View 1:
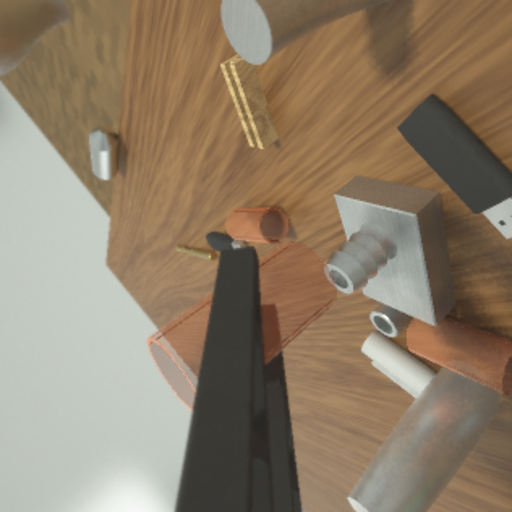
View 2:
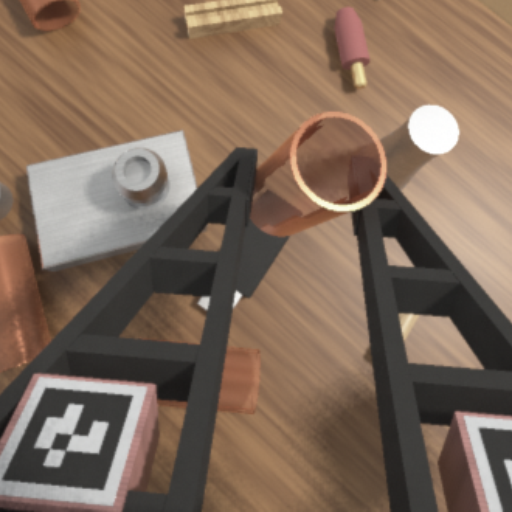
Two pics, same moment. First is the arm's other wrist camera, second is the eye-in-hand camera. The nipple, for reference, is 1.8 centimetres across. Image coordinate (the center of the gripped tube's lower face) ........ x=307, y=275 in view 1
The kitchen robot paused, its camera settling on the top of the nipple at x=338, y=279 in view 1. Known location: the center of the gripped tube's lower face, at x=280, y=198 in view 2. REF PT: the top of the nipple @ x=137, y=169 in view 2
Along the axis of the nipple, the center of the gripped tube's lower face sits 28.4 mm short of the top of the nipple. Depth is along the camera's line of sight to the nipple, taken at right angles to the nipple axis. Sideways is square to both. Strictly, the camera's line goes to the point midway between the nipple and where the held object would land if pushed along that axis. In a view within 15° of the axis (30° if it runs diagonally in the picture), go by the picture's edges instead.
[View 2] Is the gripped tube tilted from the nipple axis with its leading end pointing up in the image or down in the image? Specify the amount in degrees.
0 deg
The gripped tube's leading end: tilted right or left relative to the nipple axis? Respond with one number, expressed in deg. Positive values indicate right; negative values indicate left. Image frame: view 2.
-9
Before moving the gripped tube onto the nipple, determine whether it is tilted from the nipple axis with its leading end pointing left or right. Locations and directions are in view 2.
Left
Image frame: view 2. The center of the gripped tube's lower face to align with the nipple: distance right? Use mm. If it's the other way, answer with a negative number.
-42.8
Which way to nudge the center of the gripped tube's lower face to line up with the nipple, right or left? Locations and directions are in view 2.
Left
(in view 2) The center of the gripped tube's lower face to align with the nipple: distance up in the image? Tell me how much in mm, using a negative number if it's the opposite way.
14.3
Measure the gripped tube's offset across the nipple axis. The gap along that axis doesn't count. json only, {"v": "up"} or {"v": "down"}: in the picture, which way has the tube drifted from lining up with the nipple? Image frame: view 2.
{"v": "down"}
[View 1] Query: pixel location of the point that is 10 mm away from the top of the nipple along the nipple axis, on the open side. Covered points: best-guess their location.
x=321, y=296
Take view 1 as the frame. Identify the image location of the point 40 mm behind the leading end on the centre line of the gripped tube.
x=183, y=371
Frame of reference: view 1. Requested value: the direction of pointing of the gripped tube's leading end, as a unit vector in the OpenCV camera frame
[0.72, -0.47, 0.51]
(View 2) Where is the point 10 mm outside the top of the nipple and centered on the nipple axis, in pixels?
x=133, y=161
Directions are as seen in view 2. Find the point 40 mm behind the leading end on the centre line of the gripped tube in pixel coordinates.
x=335, y=162
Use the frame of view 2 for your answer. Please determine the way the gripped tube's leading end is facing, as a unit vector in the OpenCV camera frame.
[-0.25, 0.28, 0.92]
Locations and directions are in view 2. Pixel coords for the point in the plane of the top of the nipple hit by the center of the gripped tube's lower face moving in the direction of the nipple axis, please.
x=268, y=215
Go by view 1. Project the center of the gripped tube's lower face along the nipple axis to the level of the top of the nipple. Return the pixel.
x=372, y=214
